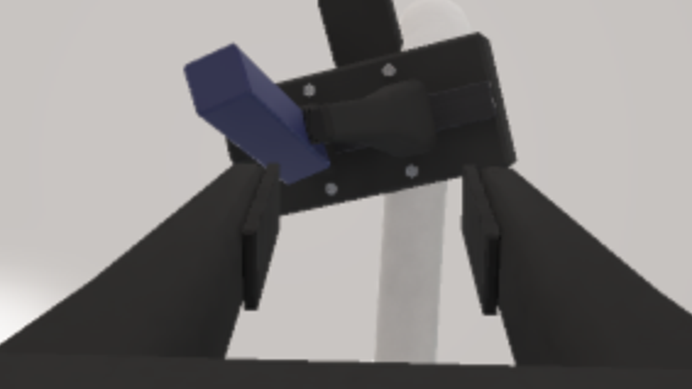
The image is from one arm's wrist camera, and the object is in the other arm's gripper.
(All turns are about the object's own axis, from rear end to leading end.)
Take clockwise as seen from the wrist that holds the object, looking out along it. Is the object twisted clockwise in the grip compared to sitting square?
Yes
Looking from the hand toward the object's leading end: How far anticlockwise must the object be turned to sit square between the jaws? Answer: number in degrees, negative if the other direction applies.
+11
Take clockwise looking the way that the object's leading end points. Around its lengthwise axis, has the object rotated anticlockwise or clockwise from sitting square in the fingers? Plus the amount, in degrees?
11° clockwise
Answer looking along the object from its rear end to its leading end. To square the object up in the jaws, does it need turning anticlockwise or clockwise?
Anticlockwise
